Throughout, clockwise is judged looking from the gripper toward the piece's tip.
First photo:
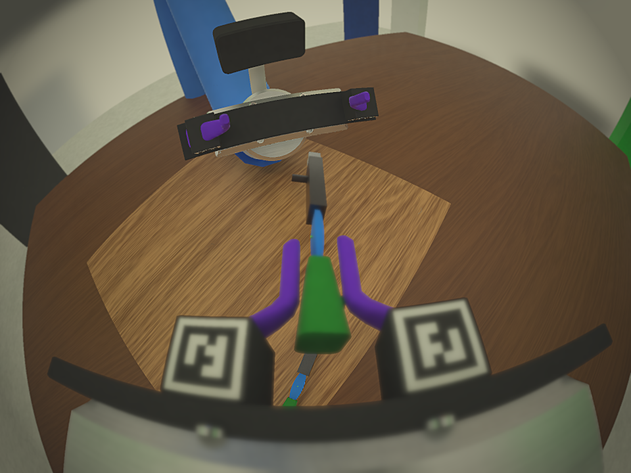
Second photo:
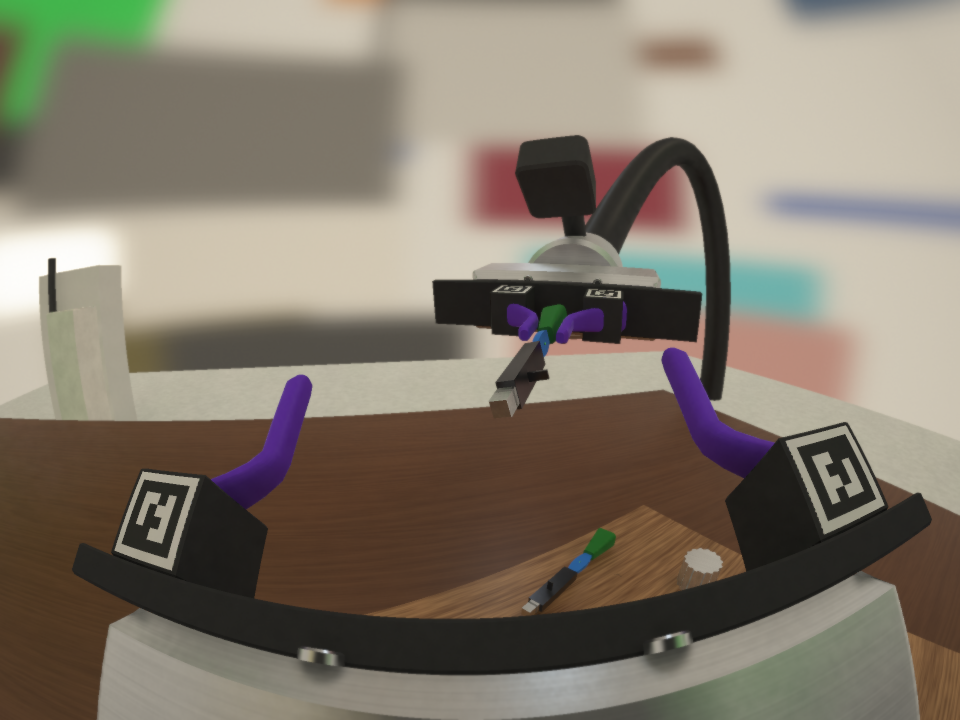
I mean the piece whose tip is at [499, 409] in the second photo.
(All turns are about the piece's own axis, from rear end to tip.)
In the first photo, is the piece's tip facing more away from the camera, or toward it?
Away

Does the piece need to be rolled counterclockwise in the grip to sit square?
Yes
